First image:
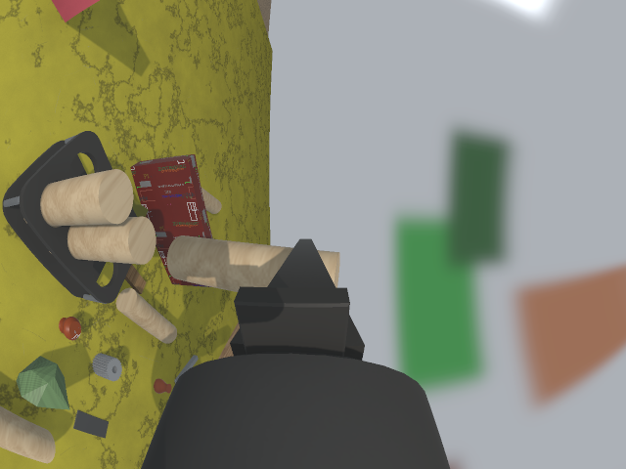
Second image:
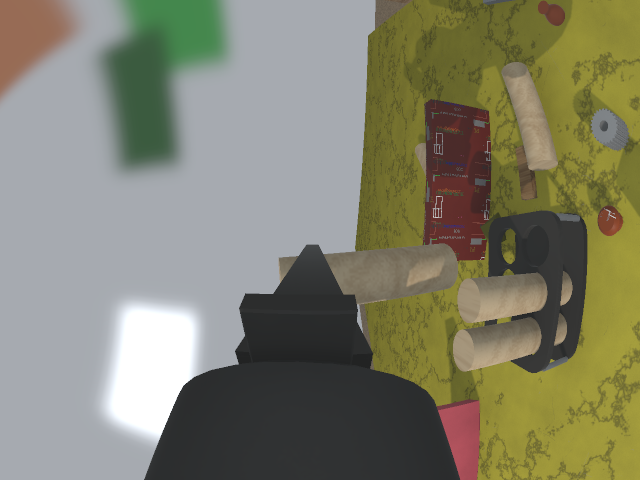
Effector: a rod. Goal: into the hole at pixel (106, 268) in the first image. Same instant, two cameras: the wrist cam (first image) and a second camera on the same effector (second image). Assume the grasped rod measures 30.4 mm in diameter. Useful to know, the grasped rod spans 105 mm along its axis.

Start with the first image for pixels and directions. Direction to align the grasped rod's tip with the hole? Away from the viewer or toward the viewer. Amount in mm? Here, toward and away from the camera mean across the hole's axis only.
7.0 mm away
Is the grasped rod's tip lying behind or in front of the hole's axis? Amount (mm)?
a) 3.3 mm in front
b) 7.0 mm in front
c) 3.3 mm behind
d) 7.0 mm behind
b
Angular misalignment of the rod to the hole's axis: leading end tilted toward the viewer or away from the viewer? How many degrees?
10° away
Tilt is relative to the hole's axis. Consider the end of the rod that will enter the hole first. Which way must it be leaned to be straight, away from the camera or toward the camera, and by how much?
Toward the camera, 10°
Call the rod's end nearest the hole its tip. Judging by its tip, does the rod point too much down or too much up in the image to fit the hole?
up
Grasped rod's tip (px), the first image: [181, 257]
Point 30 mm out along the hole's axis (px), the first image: [130, 270]
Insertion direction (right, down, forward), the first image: [-1.00, 0.00, 0.00]
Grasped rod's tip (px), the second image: [443, 266]
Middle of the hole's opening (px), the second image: [534, 246]
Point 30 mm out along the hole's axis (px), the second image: [508, 246]
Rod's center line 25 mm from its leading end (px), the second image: [412, 270]
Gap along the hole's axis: 84.2 mm
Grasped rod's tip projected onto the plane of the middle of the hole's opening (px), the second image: [529, 262]
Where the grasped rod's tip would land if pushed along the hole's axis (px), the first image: [101, 253]
